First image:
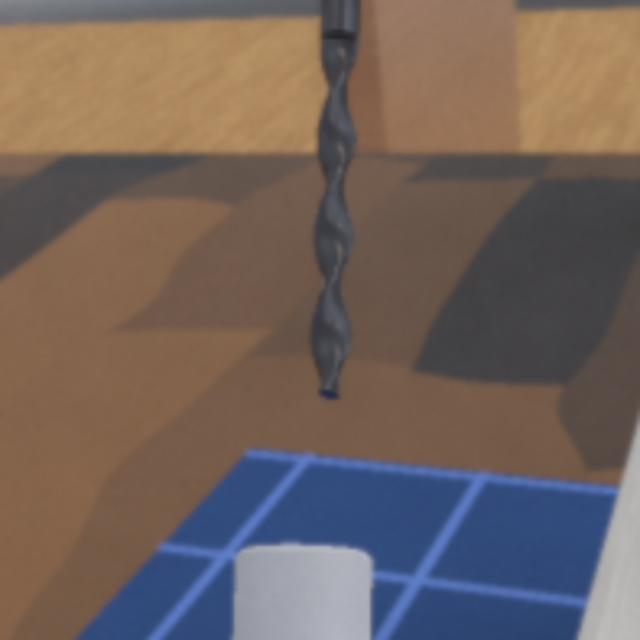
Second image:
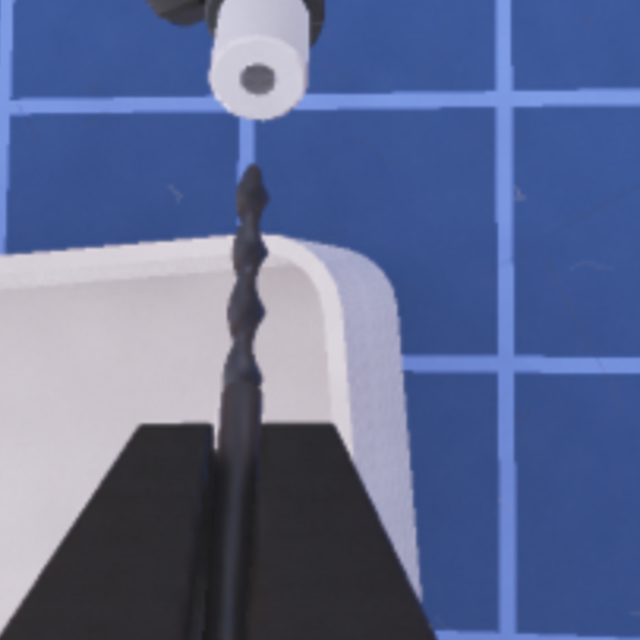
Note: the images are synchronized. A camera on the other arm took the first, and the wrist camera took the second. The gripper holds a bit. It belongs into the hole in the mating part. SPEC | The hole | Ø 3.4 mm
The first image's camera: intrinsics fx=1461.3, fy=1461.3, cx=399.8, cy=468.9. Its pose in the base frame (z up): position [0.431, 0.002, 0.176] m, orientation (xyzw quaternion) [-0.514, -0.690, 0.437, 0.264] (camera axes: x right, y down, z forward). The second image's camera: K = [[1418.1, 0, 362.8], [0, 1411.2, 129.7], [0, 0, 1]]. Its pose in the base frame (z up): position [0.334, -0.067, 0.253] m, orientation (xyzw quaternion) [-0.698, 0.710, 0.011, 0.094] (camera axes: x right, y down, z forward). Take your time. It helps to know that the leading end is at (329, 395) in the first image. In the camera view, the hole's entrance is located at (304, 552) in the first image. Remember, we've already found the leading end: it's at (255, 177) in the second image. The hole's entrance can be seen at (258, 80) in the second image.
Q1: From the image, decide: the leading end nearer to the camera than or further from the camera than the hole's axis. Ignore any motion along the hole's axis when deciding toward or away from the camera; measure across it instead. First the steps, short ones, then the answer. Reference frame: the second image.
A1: The second image: leading end at (255, 177), hole at (258, 80)
The first image: leading end at (329, 395), hole at (304, 552)
Let g be the gap along the axis, d the offset away from the second image's camera, and s the offset to the right in the second image
s ≈ 0.5 mm
In the second image it looks 8.6 mm out along the axis: 0.49 g + 0.87 d = 8.6
In the first image it looks 11.4 mm out along the axis: 0.99 g - 0.1 d - 0.07 s = 11.4
Solving: g = 11.9 mm, d = 3.2 mm
So: further

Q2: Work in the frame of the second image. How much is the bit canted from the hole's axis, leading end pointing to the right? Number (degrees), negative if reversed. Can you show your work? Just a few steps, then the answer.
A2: Leading end at (255, 177)
30 mm back along its center line: (240, 417)
If it were straight, that would be at (234, 409)
The difference has a component of 6.8 px to the right
At about 14.17 px/mm, that's 6.8 / 14.17 = 0.5 mm
Its back end leans asin(0.5 / 30) = 1° that way, so its leading end points to the left
So: -1

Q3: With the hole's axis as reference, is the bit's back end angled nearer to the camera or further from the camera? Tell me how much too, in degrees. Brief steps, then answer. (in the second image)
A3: If it were straight, the bit would be seen about 33° from end-on
It's seen about 35° from end-on
Its back end leans 35 - 33 = 2° further from the camera, so its leading end points nearer to the camera
So: further, 2°
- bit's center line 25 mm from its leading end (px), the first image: (338, 74)
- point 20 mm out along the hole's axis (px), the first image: (313, 272)
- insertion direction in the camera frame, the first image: [-0.02, 0.98, -0.17]
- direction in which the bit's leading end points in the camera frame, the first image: [-0.02, 0.98, -0.20]
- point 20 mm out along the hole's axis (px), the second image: (247, 198)
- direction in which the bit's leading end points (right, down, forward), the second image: [-0.03, -0.54, 0.84]
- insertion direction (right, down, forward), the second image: [-0.02, -0.52, 0.85]
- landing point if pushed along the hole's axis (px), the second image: (260, 109)
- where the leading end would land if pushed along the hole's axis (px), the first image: (324, 557)
